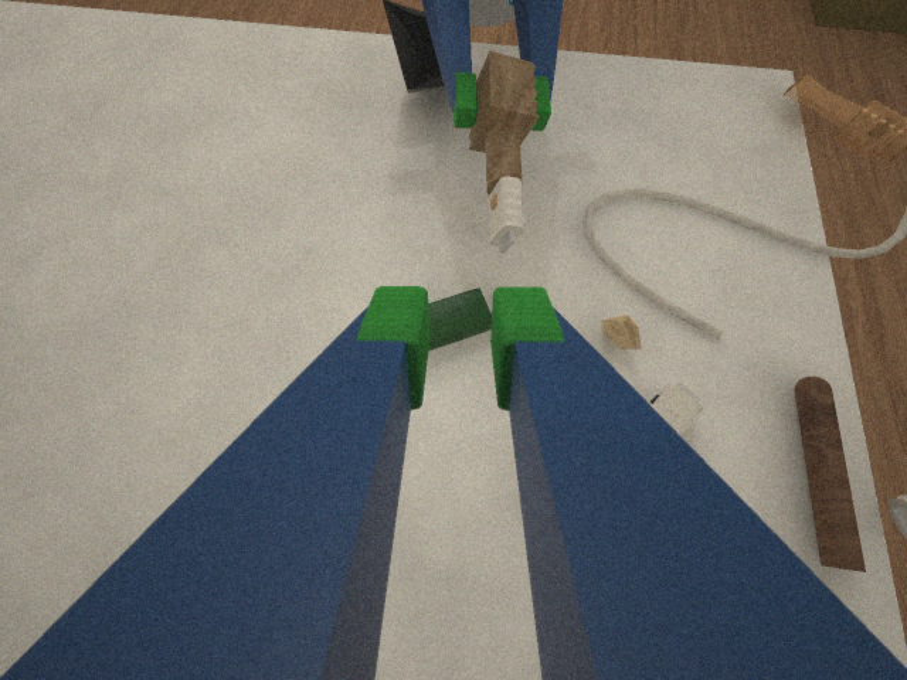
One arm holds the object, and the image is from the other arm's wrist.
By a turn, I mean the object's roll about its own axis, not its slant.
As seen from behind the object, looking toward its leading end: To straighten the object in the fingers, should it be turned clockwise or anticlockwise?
clockwise
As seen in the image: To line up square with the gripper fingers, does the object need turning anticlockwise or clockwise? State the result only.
anticlockwise
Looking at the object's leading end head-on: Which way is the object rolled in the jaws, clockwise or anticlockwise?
clockwise
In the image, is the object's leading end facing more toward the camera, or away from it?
toward
